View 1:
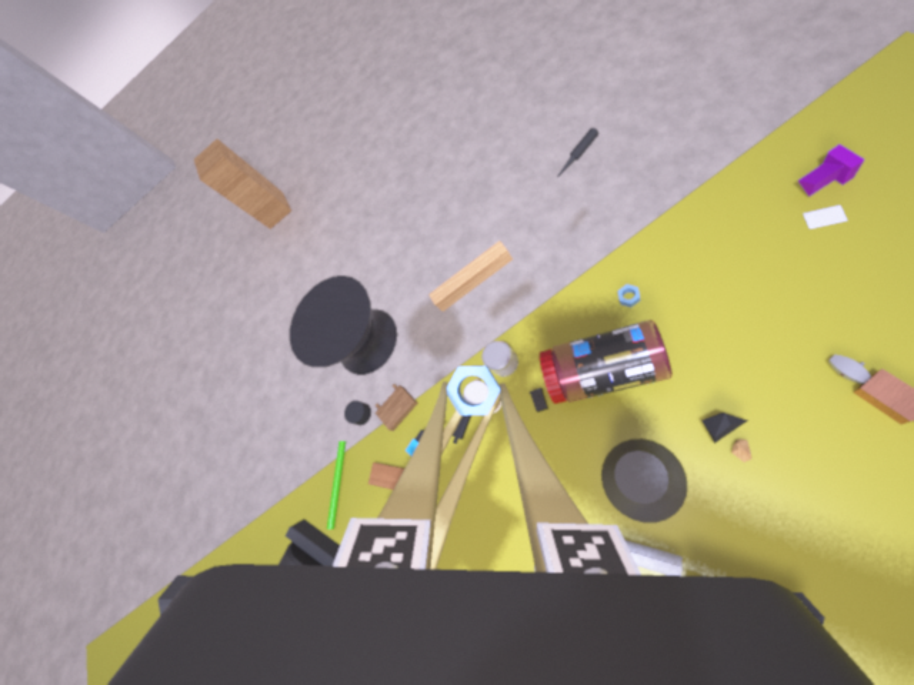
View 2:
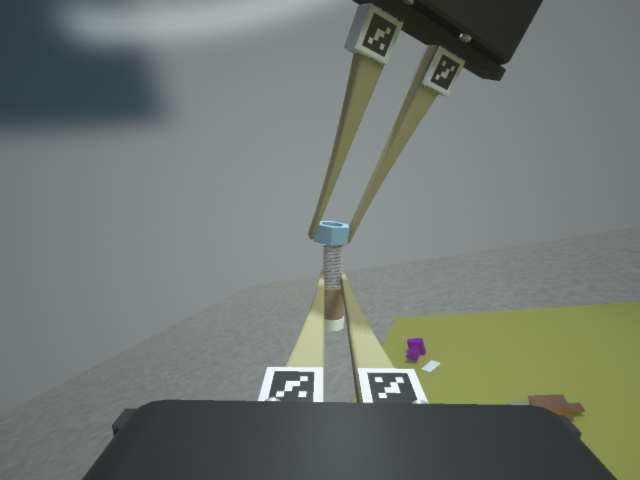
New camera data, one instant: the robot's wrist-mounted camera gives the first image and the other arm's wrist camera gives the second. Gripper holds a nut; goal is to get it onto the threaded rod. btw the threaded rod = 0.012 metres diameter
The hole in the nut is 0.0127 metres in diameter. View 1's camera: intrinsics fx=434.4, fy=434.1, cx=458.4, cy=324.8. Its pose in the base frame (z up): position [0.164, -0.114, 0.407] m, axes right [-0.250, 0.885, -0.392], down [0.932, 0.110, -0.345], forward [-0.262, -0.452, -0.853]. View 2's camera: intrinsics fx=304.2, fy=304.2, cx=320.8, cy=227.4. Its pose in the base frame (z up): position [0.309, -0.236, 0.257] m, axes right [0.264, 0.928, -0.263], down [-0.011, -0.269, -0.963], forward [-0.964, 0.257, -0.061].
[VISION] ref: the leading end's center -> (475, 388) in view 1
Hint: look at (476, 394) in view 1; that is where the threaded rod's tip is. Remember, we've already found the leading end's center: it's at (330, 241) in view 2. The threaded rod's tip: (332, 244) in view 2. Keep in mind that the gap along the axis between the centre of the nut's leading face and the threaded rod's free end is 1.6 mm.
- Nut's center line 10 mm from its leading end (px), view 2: (332, 224)
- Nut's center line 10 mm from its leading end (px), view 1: (472, 390)
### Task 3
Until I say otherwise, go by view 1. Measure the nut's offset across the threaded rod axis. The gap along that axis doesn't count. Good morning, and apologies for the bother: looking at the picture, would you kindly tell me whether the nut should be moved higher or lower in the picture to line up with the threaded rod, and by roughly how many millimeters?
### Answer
Lower, by 2.3 mm
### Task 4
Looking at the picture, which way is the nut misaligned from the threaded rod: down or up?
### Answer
Up
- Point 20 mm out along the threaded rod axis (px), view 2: (333, 209)
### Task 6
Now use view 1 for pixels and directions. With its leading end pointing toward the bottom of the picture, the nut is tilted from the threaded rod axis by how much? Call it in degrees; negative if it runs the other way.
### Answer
-8
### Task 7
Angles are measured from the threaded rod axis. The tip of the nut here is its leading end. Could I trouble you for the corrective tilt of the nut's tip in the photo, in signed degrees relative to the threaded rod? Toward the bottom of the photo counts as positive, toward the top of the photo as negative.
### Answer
+8°
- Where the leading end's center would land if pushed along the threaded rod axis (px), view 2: (330, 243)
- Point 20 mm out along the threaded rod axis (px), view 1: (469, 391)
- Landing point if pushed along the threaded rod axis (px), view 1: (475, 389)
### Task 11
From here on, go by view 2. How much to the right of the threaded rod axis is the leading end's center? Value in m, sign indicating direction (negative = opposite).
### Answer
-0.0016
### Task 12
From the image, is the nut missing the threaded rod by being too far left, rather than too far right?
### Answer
Yes
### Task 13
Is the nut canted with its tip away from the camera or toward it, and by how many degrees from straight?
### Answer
Tip away from the camera, 6°
